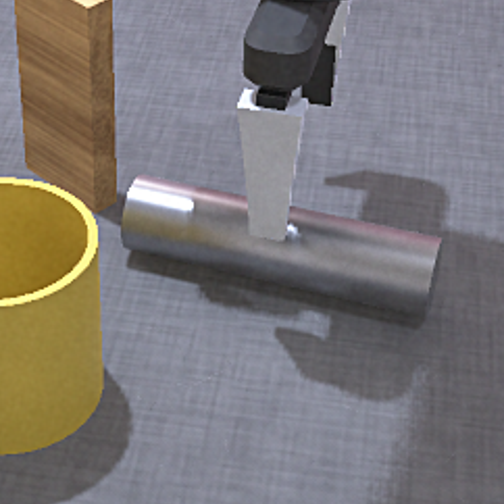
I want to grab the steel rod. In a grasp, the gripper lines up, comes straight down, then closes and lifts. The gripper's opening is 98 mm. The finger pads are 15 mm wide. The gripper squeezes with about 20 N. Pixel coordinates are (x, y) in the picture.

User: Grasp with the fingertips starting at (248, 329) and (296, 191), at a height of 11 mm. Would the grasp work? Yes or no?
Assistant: Yes
